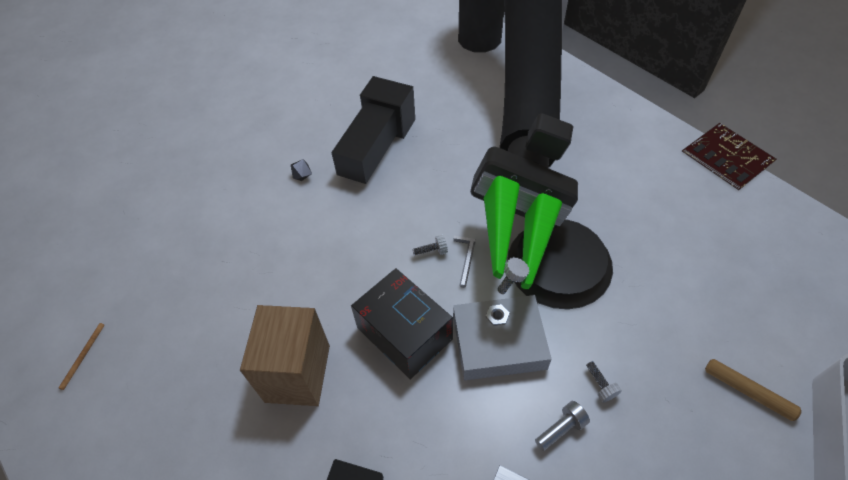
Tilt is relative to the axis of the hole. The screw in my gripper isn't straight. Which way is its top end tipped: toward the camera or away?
Away from the camera.
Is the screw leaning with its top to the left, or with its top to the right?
Top to the right
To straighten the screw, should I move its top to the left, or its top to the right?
Top to the left
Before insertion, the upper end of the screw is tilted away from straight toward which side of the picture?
Right
